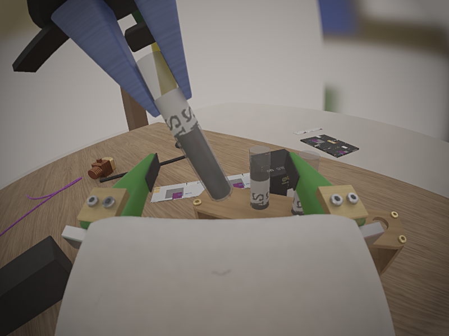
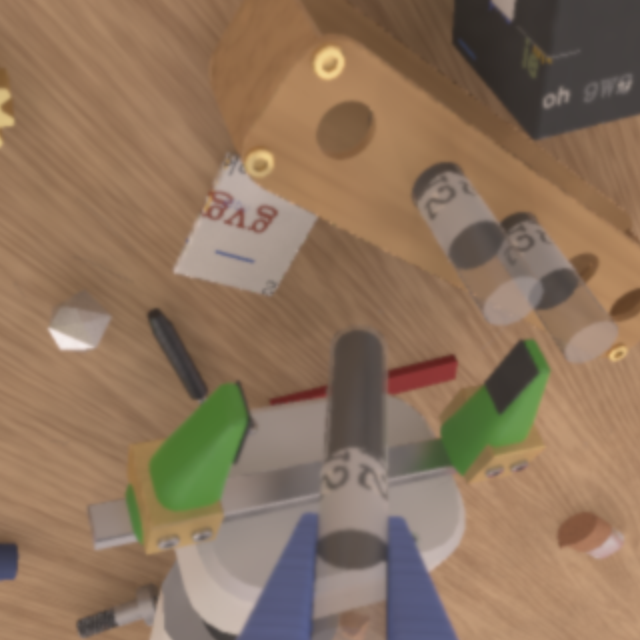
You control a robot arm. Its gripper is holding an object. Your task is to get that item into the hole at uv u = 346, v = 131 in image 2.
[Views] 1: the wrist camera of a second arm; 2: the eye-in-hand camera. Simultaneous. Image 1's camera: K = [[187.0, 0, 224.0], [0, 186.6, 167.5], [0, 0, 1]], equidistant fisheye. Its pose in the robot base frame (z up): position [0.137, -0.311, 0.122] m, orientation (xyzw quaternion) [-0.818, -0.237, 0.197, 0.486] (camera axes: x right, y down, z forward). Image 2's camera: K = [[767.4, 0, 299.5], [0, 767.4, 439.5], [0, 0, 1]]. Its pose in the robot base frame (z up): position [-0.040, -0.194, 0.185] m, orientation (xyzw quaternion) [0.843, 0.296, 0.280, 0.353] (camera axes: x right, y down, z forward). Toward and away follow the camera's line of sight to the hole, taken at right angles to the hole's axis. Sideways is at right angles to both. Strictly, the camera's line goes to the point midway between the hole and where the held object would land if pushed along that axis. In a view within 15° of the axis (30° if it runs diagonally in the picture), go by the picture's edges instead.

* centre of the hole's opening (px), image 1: [222, 196]
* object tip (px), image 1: [222, 194]
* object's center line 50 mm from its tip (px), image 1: [174, 108]
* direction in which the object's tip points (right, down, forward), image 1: [0.42, 0.81, 0.40]
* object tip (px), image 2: [358, 344]
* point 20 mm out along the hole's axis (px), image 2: [375, 182]
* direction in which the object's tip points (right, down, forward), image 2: [0.07, -0.74, 0.67]
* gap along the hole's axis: 27.8 mm
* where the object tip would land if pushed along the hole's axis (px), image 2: [325, 269]
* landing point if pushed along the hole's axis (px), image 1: [226, 230]

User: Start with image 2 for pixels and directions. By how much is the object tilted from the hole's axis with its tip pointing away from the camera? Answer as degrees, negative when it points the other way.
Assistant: 12

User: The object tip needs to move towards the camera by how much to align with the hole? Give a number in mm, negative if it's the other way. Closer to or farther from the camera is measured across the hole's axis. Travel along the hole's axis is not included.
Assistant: 32.4

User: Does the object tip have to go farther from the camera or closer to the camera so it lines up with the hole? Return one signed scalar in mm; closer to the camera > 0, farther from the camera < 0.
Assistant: 32.4

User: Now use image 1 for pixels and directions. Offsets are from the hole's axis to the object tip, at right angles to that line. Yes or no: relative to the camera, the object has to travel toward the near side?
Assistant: No

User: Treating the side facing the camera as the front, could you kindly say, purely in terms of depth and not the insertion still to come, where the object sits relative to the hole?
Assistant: In front of it

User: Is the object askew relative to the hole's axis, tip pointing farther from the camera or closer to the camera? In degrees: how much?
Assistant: closer, 2°

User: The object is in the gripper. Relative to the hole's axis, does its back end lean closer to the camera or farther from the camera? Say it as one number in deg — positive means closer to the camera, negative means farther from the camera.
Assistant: -2
